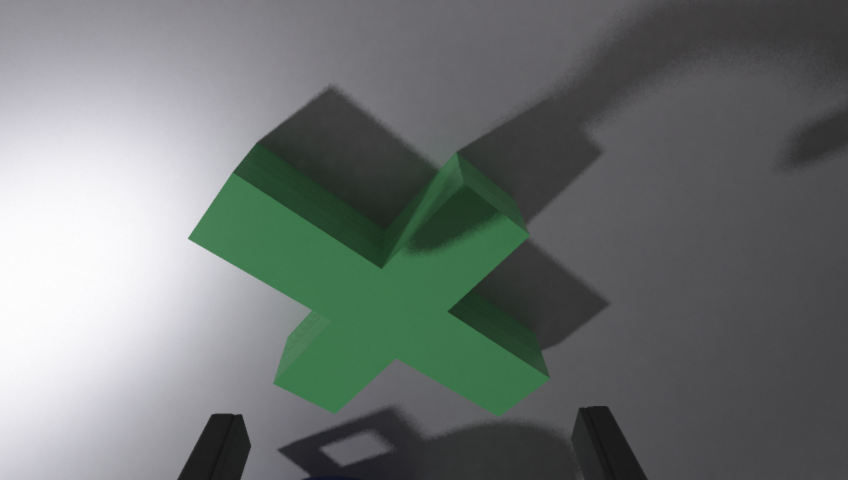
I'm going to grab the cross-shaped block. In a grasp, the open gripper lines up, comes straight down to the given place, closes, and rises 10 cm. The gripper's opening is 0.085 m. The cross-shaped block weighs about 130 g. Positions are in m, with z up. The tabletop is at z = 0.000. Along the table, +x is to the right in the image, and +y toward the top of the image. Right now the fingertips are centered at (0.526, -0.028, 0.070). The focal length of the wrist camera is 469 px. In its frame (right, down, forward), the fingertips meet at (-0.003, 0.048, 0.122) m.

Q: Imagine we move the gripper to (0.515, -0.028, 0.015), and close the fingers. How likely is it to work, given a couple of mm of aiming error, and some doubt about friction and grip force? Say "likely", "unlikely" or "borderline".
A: likely

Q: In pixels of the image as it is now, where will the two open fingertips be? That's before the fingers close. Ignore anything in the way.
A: (260, 300) and (497, 296)

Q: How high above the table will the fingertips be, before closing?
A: 0.015 m
